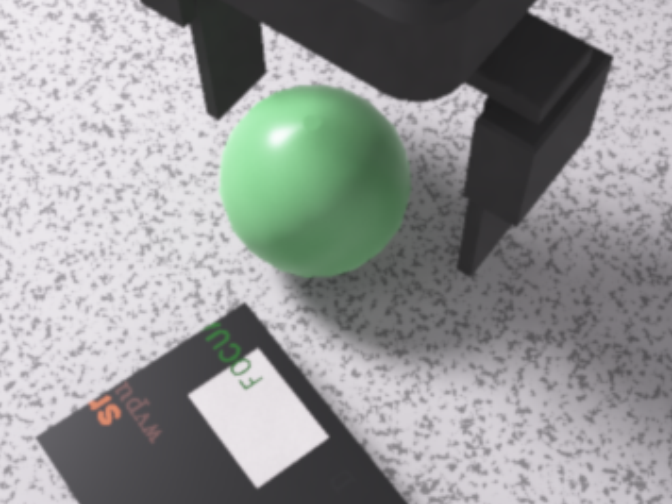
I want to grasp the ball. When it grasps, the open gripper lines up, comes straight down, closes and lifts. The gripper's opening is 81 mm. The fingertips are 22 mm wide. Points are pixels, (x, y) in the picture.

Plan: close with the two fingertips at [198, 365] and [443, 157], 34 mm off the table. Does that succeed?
No
